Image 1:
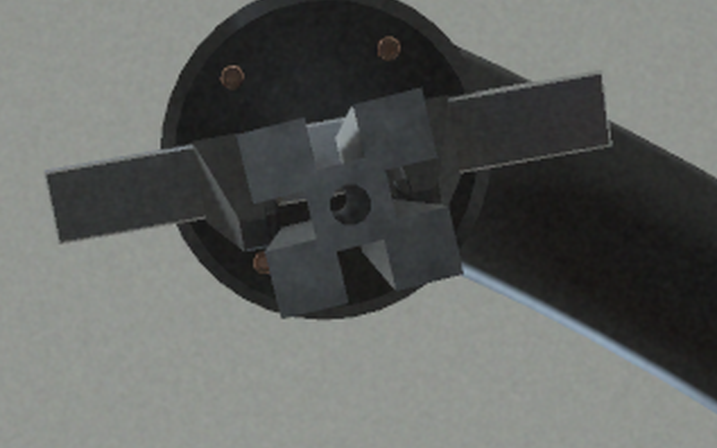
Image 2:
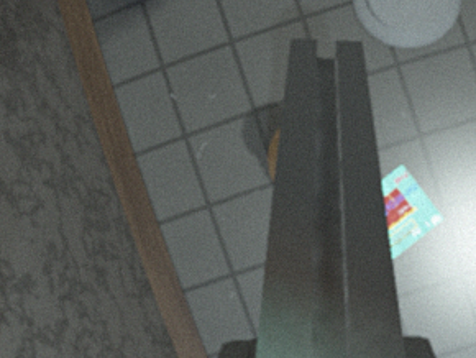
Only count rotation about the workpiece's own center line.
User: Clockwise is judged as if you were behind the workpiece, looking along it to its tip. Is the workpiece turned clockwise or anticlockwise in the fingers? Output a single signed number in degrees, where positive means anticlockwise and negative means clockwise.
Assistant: -4

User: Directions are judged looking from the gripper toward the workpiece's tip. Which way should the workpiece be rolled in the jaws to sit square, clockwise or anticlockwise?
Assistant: Anticlockwise
